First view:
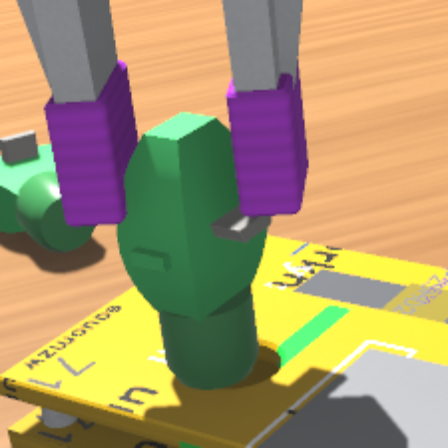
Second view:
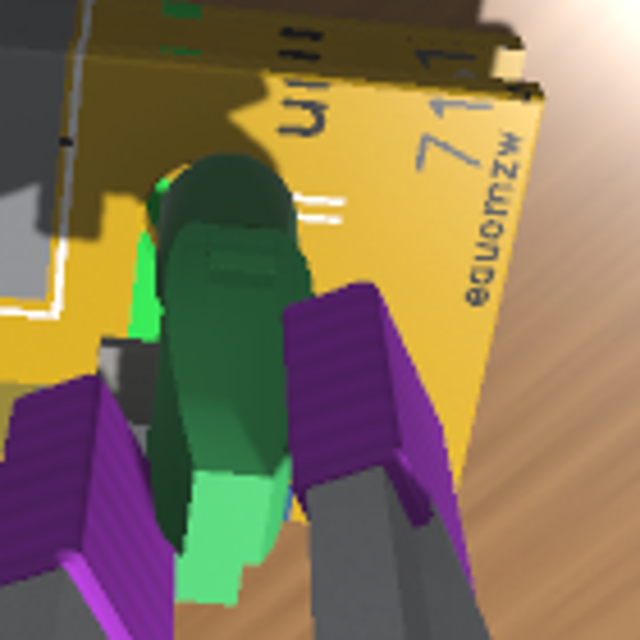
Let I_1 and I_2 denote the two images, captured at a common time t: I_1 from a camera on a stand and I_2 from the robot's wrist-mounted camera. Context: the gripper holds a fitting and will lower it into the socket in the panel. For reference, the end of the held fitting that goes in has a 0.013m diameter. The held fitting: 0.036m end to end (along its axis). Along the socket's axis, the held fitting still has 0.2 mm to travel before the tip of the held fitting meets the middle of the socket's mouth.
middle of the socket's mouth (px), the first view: (234, 362)
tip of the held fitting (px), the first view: (214, 369)
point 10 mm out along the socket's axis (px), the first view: (225, 299)
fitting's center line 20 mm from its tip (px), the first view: (196, 239)
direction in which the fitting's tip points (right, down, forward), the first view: [0.08, 0.88, 0.47]
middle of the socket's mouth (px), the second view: (212, 222)
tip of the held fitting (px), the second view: (228, 198)
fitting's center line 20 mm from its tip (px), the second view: (227, 351)
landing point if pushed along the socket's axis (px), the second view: (227, 197)
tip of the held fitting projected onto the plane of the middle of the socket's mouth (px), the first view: (214, 371)
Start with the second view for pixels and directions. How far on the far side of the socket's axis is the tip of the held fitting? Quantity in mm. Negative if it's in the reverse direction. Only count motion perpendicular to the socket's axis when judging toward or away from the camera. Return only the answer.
-2.9
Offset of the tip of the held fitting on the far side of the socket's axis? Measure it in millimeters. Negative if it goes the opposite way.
-2.9
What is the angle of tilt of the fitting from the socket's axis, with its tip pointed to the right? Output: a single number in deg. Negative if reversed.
0.6
